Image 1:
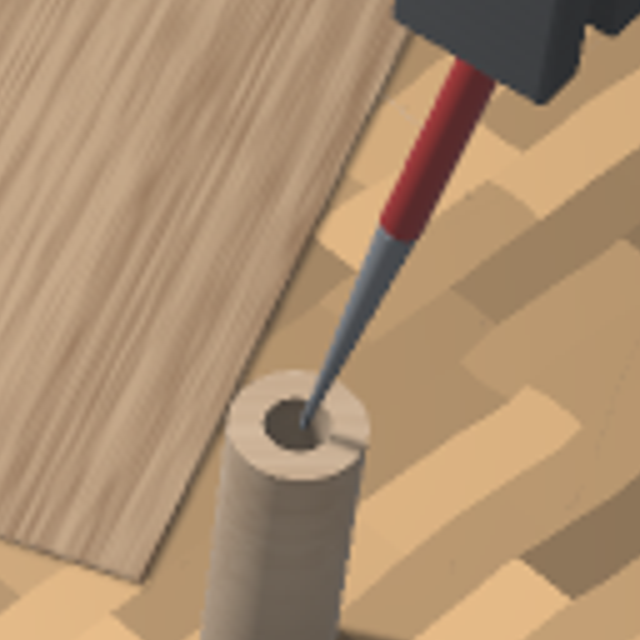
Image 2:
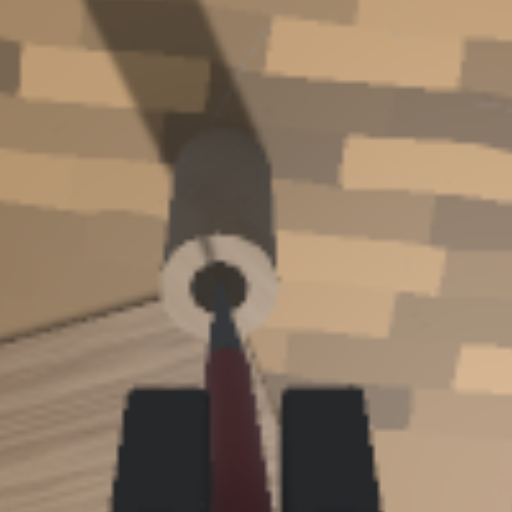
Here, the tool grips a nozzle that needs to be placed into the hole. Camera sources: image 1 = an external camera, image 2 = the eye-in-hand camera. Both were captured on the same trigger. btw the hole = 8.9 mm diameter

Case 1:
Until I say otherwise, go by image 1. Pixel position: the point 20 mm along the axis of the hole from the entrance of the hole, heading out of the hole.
(313, 320)
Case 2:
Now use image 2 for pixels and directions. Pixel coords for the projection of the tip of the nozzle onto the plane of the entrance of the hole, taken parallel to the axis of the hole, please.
(219, 283)
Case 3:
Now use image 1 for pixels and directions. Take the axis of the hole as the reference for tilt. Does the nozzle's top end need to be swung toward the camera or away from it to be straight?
The top end needs to be swung away from the camera.
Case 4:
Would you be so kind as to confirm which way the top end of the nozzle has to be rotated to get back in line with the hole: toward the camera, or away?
Away
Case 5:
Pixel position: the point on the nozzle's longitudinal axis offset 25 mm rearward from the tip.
(352, 324)
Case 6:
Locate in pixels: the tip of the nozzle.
(302, 426)
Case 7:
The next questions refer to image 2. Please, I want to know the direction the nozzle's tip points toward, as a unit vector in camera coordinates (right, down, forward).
[-0.01, -0.01, 1.00]
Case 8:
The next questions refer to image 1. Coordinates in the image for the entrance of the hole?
(298, 425)
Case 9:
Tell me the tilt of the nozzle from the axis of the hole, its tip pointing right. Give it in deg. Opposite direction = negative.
-9.8
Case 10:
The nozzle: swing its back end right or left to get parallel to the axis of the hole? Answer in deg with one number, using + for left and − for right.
9.8
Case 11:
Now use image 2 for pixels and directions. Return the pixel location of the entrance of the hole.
(219, 288)
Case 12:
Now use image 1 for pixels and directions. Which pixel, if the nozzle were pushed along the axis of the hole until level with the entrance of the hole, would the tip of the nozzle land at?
(302, 428)
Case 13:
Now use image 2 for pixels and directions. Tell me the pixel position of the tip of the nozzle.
(219, 284)
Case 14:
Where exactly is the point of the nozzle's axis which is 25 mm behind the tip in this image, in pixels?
(222, 323)
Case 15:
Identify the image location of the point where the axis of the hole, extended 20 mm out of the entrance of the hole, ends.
(217, 348)
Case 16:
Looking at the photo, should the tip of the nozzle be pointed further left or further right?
It should be pointed further right.
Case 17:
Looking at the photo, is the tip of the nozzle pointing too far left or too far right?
It's pointing too far left.
